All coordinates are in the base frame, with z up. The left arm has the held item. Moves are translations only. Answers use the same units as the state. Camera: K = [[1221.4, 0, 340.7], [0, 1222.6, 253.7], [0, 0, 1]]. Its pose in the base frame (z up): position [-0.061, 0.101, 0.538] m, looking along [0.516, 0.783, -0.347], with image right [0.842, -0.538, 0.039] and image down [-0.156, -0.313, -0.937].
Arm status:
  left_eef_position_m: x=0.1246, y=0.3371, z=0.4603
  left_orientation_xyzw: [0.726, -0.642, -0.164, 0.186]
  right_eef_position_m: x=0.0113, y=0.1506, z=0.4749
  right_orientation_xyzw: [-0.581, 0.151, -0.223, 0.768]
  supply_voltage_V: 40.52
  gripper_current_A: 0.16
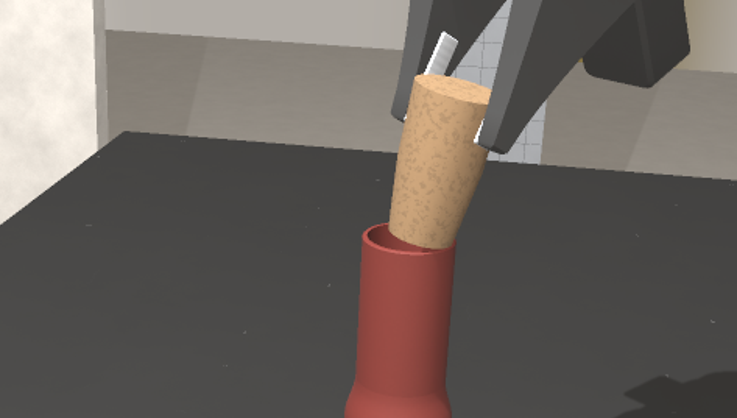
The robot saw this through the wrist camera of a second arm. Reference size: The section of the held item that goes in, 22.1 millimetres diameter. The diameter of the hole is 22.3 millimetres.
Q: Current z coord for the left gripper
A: 0.4603 m
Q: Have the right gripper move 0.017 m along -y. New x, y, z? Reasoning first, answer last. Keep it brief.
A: Now at x=0.0113, y=0.1506, z=0.4749
Move by x=0.0000, y=-0.0170, z=0.0000
x: 0.0113 + 0.0000 = 0.0113
y: 0.1506 - 0.0170 = 0.1336
z: 0.4749 + 0.0000 = 0.4749
So: x=0.0113, y=0.1336, z=0.4749
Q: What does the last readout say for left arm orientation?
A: [0.726, -0.642, -0.164, 0.186]
